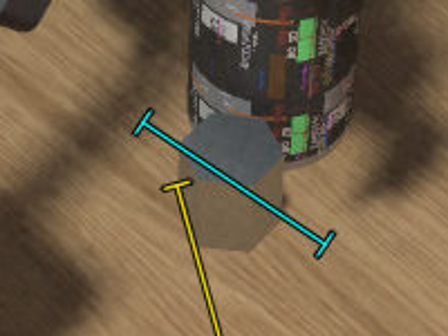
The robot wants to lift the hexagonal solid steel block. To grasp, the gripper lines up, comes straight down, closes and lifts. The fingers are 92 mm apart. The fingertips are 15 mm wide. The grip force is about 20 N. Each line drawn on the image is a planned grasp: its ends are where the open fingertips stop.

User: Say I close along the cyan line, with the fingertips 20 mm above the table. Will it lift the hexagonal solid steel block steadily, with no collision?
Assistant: Yes
